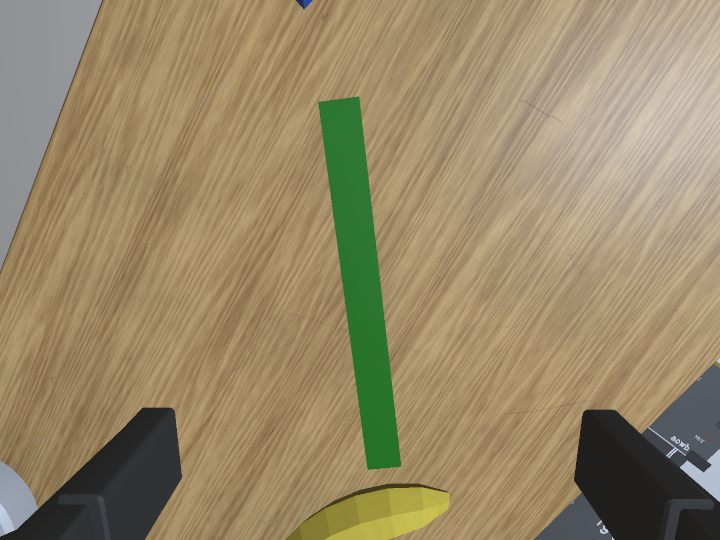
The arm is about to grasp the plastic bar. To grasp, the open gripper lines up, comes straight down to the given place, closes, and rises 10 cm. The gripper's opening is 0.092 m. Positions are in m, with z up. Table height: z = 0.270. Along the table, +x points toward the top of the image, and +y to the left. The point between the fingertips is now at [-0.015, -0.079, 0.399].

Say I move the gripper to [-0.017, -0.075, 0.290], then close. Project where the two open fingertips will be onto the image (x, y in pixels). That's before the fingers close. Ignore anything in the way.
[269, 306] and [458, 307]

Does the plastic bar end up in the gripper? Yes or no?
No

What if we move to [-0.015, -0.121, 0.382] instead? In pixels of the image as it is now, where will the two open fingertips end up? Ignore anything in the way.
[363, 404] and [704, 406]
